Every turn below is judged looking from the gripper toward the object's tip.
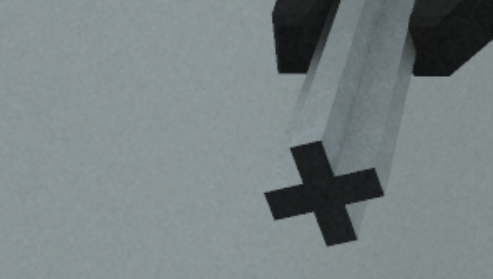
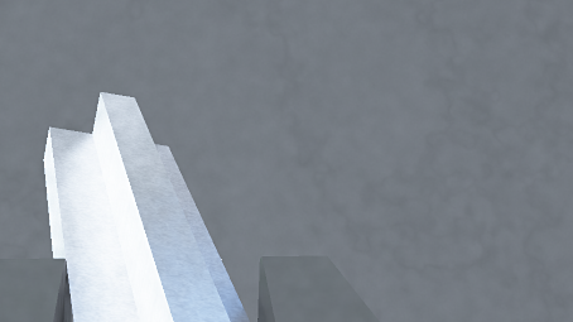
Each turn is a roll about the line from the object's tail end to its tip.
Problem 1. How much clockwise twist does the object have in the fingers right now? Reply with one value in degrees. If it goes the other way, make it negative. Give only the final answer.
12

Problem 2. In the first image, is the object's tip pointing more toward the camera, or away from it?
Toward

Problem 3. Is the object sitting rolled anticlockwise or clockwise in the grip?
Clockwise
